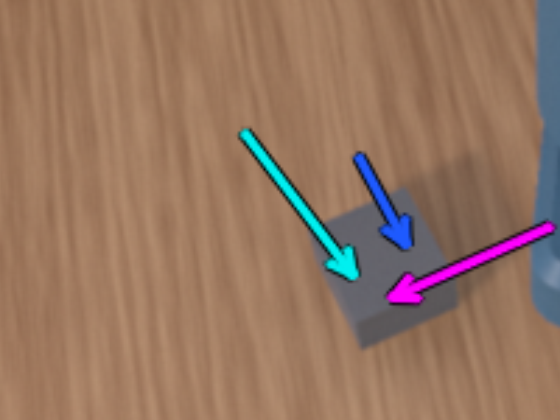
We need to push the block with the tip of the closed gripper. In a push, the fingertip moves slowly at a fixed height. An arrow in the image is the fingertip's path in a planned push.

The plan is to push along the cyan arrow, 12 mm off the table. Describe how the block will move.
It slides, and turns counterclockwise by about 45° (seen from above).
